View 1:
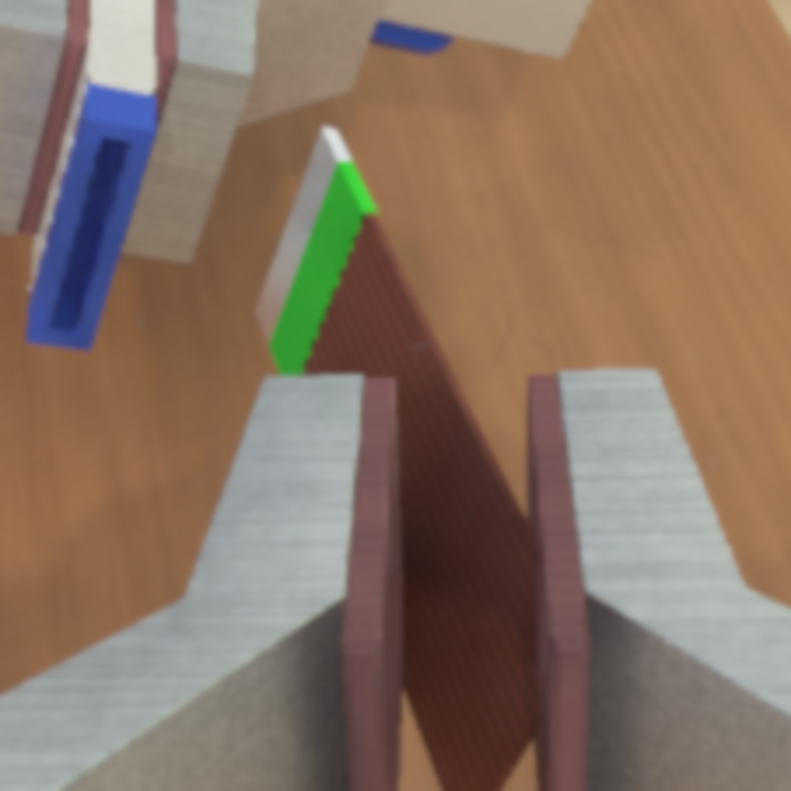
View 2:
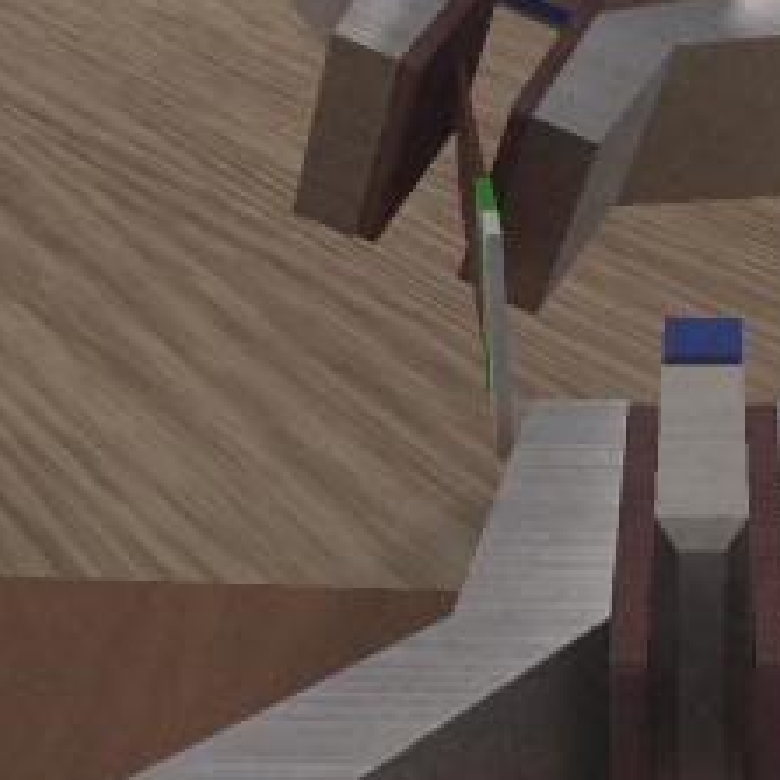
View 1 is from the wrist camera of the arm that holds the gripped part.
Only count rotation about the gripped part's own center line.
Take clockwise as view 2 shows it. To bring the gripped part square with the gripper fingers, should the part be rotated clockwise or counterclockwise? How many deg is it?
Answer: clockwise, 22°

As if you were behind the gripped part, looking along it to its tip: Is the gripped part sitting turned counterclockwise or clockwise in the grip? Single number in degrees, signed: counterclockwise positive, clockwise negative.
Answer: -22

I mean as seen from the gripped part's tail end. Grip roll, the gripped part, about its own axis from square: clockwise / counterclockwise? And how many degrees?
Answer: clockwise, 22°
